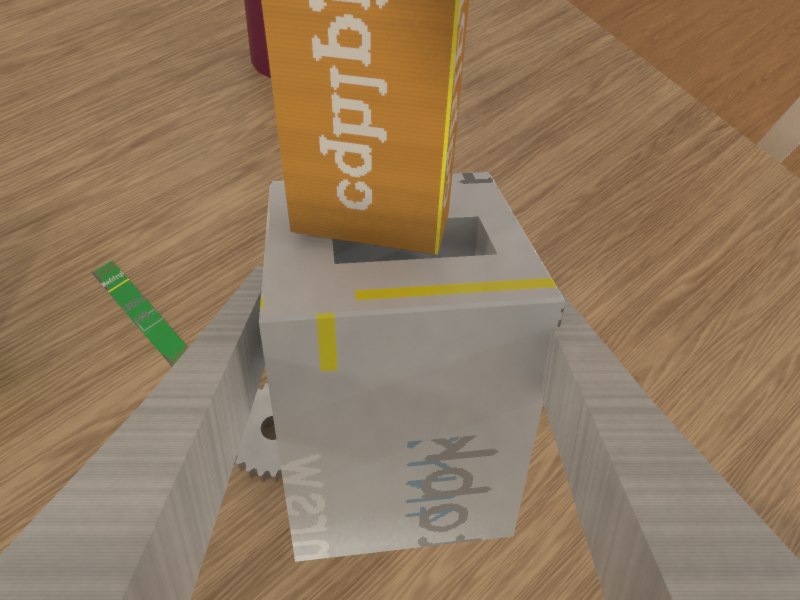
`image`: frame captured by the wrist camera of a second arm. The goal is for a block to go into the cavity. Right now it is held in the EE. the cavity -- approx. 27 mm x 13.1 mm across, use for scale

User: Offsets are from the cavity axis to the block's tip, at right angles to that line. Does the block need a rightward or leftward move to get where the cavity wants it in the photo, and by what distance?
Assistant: Rightward, 7 mm
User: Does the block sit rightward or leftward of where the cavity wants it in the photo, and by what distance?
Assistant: Leftward, 7 mm
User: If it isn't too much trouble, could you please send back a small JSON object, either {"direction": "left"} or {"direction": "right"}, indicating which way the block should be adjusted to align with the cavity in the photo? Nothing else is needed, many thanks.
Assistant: {"direction": "right"}
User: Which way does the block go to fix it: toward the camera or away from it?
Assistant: Toward the camera, 2 mm.
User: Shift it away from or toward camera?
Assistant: Toward
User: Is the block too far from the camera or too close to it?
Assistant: Too far from the camera, by 2 mm.
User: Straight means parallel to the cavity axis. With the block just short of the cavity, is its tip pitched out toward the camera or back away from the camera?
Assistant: Back away from the camera
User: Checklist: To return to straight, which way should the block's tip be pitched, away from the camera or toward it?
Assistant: The tip should be pitched 8° toward the camera.
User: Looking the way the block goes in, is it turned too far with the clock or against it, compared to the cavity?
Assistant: With it
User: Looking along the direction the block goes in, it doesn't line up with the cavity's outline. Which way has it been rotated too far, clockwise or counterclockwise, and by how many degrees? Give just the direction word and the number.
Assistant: clockwise 20
